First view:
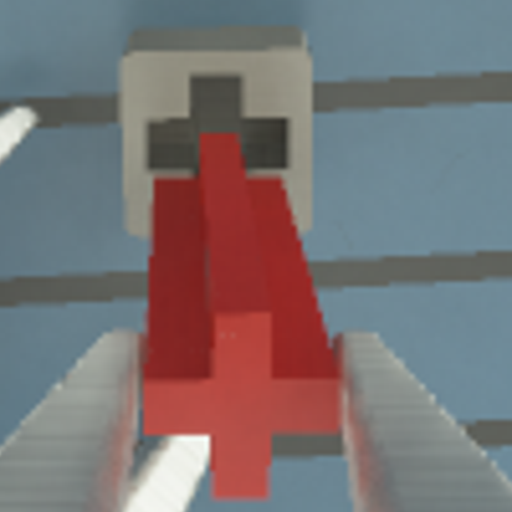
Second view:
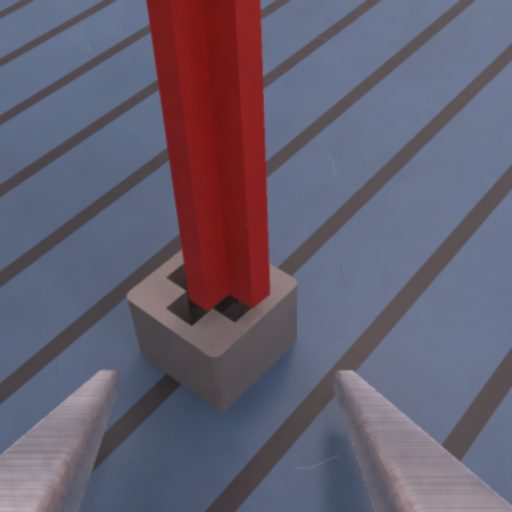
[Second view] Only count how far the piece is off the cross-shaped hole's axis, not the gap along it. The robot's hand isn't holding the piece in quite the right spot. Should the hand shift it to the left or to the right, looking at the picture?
It should shift it to the left.
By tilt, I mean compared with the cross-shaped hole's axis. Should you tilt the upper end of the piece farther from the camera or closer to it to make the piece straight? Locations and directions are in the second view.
closer
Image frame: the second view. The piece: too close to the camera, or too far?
Too close
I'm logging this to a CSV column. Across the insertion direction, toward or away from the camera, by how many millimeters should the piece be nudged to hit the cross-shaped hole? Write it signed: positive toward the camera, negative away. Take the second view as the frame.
-5.0
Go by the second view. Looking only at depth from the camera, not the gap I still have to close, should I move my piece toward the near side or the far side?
Toward the far side.
